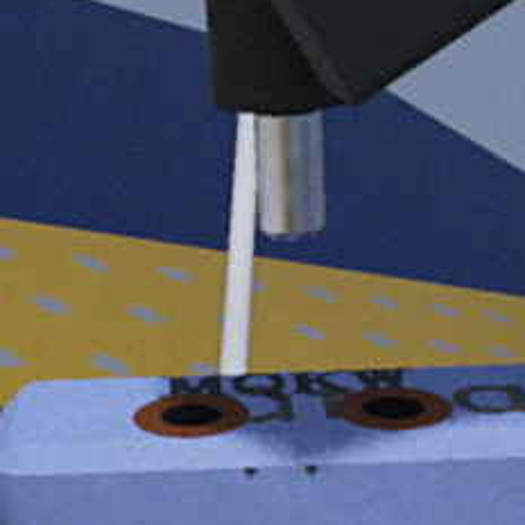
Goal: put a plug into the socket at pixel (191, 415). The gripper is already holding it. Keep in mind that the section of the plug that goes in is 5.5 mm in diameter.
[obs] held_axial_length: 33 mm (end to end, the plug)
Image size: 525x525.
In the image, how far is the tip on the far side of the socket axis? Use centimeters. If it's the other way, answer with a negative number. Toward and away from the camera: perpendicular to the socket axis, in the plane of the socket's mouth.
-0.77
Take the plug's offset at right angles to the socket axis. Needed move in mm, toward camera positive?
-7.7 mm
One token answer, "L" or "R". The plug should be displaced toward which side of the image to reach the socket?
L
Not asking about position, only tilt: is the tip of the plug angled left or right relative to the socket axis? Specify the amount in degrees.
right, 2°
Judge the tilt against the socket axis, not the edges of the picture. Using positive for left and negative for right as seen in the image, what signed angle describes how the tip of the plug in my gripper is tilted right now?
-2°
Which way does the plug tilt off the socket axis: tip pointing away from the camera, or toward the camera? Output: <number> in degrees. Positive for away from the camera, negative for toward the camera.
0
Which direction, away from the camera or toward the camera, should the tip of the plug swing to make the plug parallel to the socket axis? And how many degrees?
0°
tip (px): [292, 234]
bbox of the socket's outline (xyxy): [160, 404, 222, 427]
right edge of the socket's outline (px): [222, 414]
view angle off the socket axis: 68°
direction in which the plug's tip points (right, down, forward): [0.07, 0.91, 0.41]
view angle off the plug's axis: 75°
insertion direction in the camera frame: [0.03, 0.91, 0.41]
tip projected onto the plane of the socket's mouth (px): [294, 444]
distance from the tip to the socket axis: 1.21 cm
